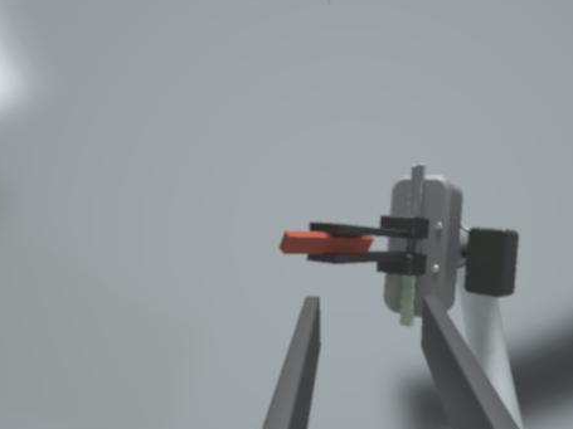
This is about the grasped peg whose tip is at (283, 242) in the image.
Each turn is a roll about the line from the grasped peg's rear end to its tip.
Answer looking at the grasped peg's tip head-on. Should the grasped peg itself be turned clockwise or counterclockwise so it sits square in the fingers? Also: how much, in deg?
30° counterclockwise

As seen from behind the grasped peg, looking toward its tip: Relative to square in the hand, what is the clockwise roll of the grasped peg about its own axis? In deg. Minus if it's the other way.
-30

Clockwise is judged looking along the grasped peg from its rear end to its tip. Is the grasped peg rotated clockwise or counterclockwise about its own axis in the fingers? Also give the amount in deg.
30° counterclockwise

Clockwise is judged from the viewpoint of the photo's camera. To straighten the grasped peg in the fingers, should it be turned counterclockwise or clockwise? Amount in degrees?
30° counterclockwise
